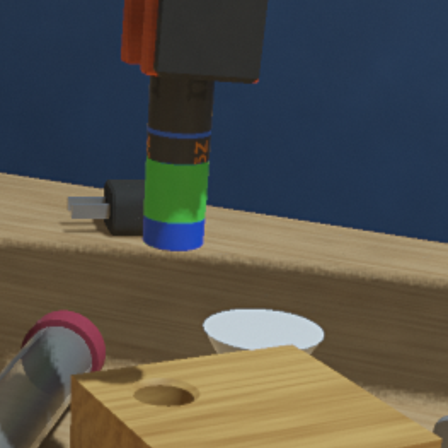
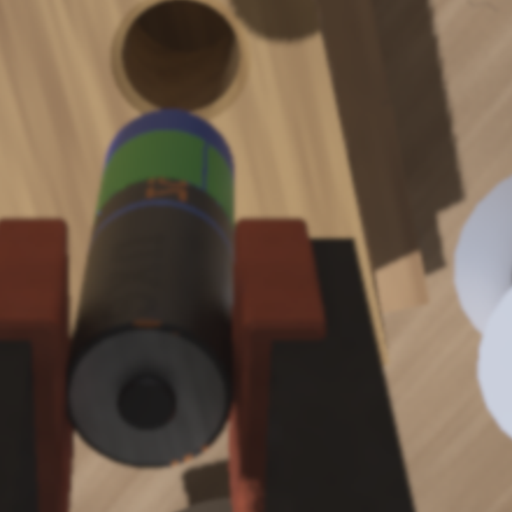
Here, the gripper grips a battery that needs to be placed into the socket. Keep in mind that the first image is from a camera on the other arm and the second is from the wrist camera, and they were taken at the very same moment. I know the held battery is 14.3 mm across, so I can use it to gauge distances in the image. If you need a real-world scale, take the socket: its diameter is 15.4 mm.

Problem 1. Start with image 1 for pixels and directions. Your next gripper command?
It's lined up and straight, so slide it straight in.
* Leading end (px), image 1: [172, 243]
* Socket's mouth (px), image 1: [164, 391]
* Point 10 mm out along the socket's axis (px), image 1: [166, 353]
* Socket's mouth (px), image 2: [180, 59]
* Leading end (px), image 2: [169, 170]
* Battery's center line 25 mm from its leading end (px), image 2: [160, 269]
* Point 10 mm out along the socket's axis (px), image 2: [178, 85]
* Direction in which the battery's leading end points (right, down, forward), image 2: [0.05, -0.48, 0.88]
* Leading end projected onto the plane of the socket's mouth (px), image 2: [180, 59]
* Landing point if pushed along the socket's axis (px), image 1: [164, 391]
